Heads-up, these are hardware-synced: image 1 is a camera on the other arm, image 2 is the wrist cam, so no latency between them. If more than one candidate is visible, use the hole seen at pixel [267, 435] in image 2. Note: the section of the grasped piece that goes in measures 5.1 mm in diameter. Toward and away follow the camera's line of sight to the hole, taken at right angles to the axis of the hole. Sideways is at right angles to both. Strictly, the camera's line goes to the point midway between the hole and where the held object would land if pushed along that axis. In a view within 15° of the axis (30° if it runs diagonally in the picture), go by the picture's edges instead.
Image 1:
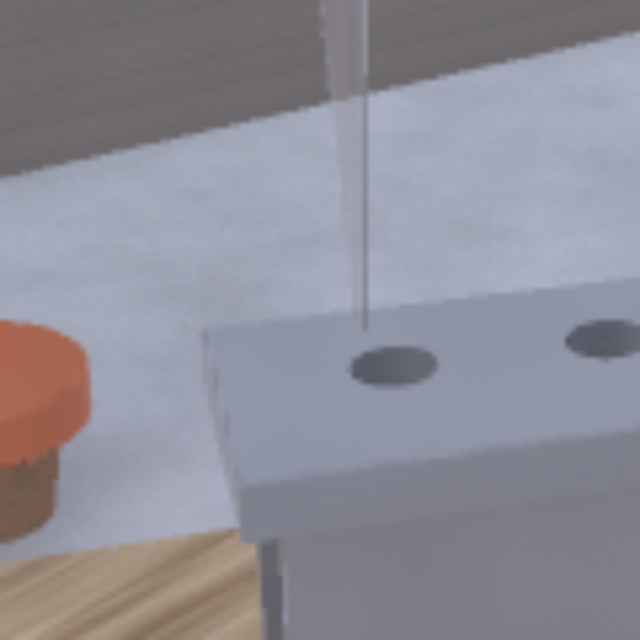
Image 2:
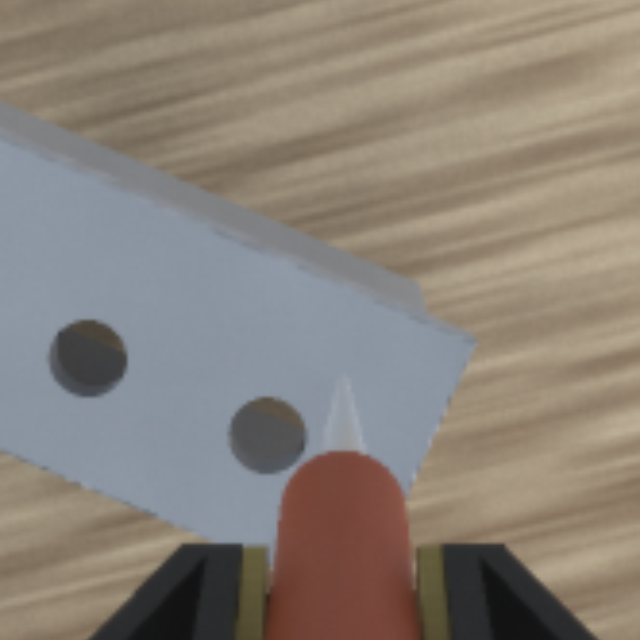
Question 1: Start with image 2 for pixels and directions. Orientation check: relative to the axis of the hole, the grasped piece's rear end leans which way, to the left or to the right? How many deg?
0.0 degrees
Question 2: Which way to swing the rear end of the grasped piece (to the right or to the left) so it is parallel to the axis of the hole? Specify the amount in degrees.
0.0 degrees
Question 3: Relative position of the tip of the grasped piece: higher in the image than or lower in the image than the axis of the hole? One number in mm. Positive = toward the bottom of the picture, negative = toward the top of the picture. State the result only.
-7.2
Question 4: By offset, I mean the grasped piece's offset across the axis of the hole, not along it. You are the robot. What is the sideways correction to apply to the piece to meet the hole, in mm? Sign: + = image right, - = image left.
-7.5 mm
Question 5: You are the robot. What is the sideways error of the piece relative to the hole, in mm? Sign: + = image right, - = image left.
+7.5 mm
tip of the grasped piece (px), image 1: (360, 330)
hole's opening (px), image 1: (394, 366)
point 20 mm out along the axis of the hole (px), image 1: (387, 172)
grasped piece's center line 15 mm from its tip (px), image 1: (352, 177)
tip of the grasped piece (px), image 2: (343, 381)
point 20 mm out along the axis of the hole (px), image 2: (259, 480)
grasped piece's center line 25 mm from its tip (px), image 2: (343, 438)
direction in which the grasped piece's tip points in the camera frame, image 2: [0.00, -0.17, 0.99]
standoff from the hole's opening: 9.4 mm
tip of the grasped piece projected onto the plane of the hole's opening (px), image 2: (343, 364)
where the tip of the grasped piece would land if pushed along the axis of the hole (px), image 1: (364, 423)
